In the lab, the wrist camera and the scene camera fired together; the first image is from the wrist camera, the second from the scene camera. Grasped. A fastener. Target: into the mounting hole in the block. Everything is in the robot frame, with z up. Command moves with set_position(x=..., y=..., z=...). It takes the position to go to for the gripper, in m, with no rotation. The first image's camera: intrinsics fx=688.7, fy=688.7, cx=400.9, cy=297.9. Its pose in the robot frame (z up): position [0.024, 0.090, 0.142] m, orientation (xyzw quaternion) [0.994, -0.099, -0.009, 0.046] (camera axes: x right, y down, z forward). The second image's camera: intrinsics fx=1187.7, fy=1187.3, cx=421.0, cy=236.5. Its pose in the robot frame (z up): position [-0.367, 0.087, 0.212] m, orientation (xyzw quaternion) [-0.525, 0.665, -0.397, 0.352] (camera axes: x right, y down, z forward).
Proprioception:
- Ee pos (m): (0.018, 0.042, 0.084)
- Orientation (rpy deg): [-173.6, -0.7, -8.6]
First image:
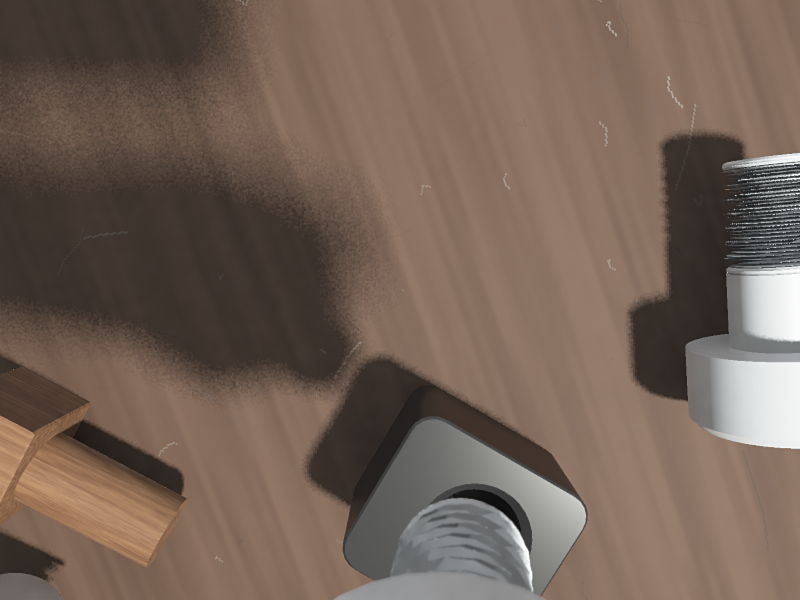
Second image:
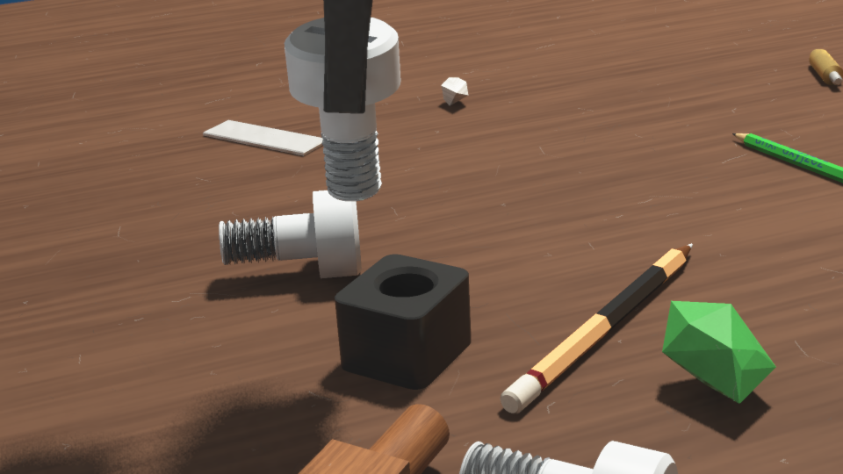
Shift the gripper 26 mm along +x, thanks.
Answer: set_position(x=0.044, y=0.042, z=0.084)

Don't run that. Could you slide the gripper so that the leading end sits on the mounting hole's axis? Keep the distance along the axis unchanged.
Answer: set_position(x=0.021, y=0.025, z=0.084)
